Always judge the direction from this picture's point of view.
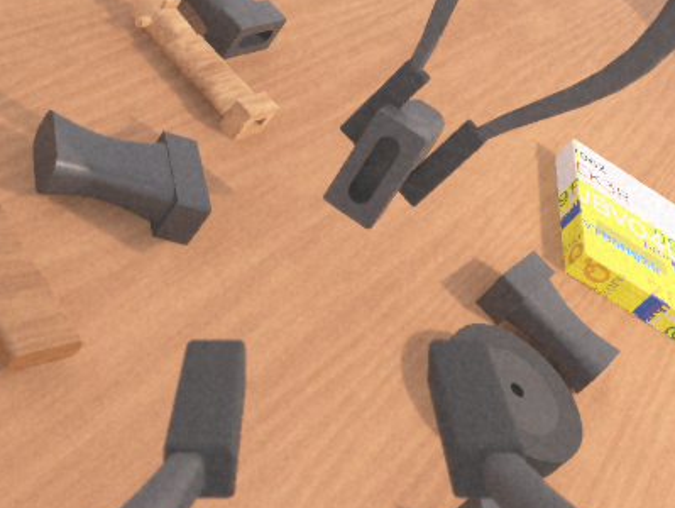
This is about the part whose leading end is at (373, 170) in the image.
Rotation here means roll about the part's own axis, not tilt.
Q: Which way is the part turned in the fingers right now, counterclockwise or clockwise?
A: Counterclockwise
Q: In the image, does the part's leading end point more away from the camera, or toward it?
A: Toward
